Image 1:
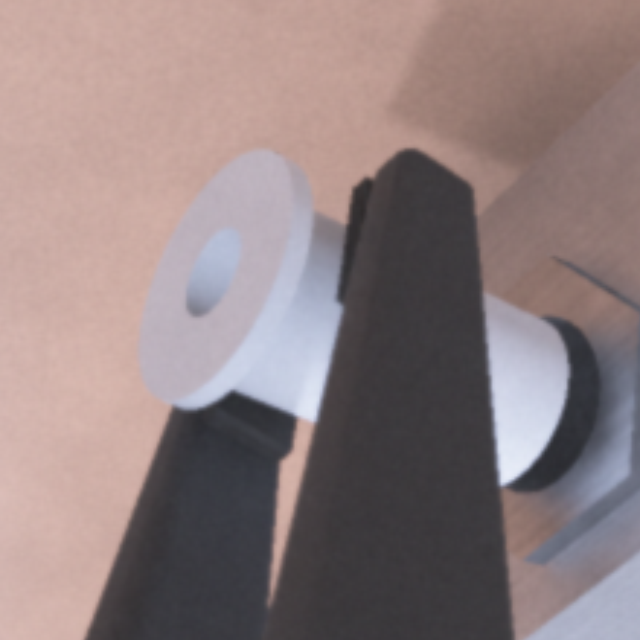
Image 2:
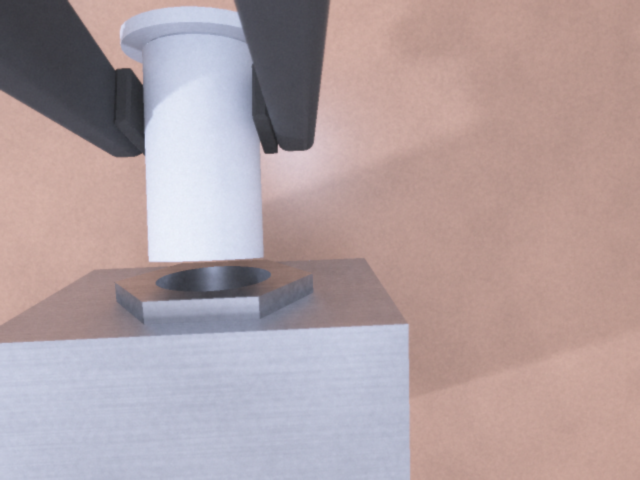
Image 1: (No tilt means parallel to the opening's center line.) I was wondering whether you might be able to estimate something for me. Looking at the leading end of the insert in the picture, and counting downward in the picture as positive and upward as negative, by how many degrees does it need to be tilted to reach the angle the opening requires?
-7°
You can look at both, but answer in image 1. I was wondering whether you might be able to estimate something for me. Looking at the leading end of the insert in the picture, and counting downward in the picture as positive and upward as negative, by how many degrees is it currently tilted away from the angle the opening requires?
+7°
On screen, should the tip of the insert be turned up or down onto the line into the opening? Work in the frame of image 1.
up
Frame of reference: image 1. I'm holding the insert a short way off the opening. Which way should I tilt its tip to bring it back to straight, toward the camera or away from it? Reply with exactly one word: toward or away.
away
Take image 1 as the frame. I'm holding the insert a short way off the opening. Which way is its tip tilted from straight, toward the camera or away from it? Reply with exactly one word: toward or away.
toward
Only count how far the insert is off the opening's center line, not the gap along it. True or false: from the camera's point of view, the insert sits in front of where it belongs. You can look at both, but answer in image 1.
False
